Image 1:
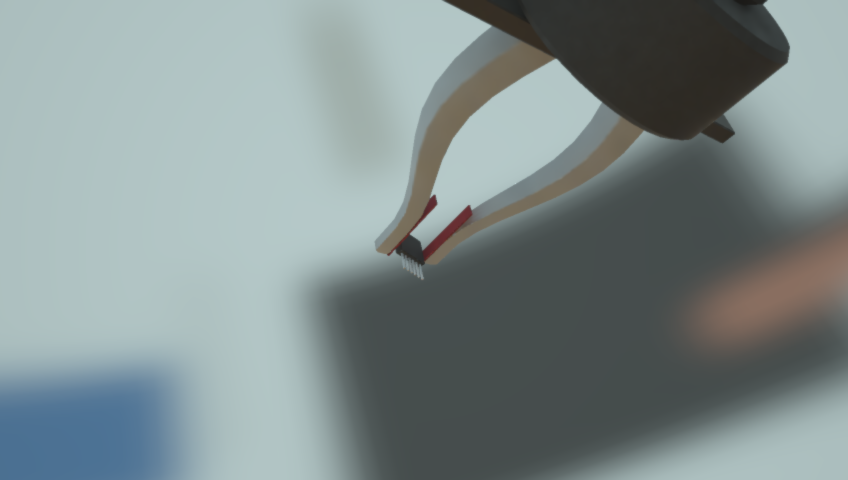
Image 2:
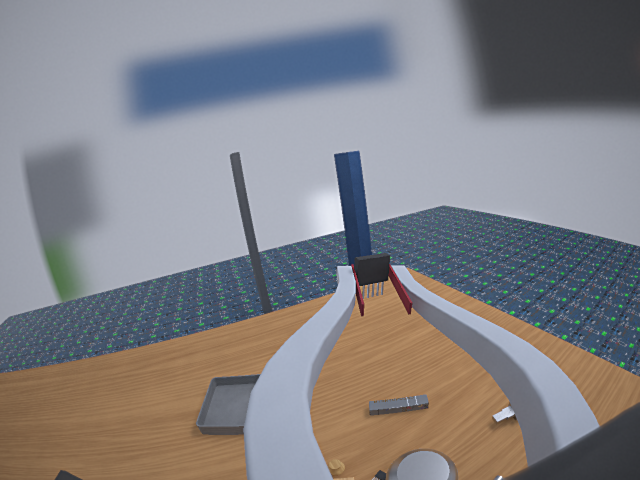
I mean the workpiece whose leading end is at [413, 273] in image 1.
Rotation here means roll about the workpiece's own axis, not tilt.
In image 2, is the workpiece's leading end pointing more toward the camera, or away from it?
away

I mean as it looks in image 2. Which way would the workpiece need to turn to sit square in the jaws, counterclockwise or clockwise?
clockwise

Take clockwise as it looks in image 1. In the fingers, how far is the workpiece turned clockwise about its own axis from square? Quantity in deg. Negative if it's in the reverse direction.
+21
